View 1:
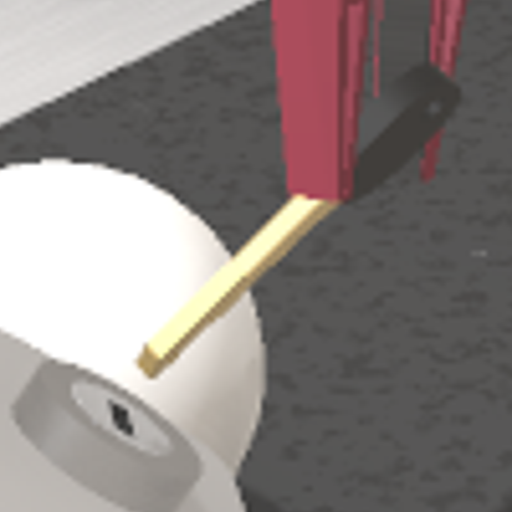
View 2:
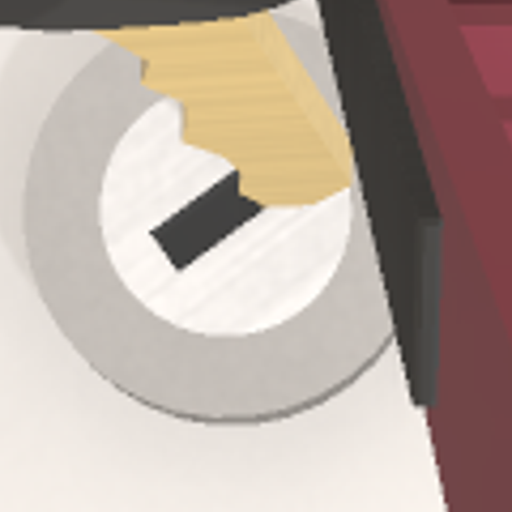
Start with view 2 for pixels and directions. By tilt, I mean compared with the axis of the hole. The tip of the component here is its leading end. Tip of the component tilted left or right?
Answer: Right

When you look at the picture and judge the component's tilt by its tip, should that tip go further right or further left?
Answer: The tip should go further left.

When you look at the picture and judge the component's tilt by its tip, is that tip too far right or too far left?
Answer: The tip is too far right.

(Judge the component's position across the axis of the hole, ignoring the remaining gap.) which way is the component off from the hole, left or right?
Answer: right

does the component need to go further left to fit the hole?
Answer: yes

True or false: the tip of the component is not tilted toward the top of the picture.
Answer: True

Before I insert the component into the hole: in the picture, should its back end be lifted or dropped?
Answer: Dropped

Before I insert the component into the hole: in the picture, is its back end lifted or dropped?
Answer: Lifted

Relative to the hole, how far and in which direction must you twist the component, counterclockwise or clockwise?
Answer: Twist it 35° counterclockwise.
